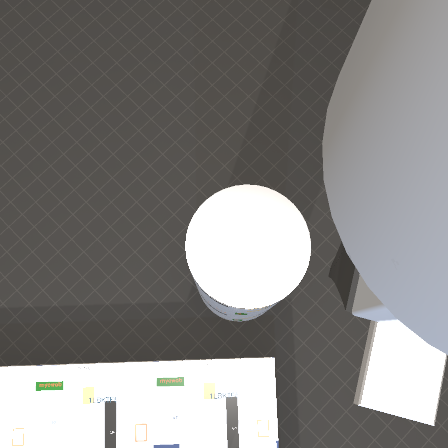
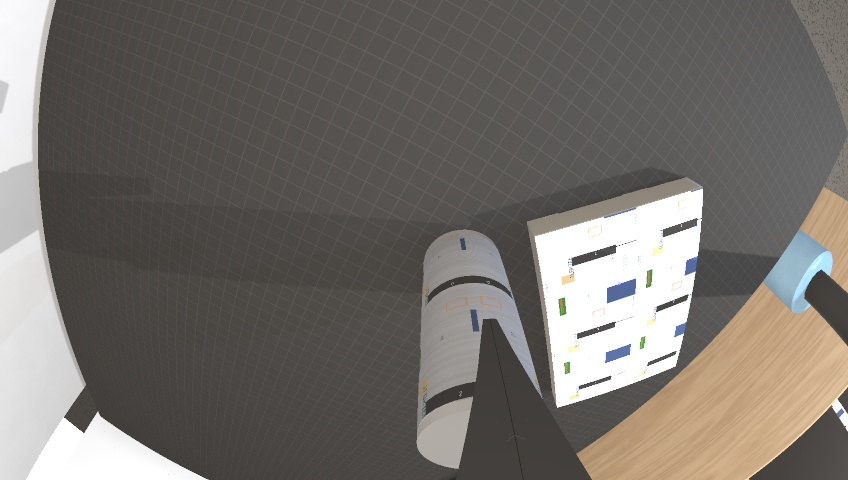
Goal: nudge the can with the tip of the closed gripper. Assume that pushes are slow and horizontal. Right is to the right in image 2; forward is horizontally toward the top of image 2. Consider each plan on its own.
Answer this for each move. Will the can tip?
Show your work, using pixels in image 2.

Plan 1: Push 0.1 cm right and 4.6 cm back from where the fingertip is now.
Center of mass: (471, 331)
Path: (487, 328) to (477, 404)
The push is 11.3 cm up, and the edge of the base is 2.6 cm past the center of mass.
Tipping takes table friction over about 0.2, and most tables have more.
Answer: Yes

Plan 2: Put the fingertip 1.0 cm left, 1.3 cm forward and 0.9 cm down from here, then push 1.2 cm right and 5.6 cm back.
Center of mass: (471, 331)
Path: (458, 284) to (477, 385)
The push is 10.4 cm up, and the edge of the base is 2.6 cm past the center of mass.
Tipping takes table friction over about 0.2, and most tables have more.
Answer: Yes
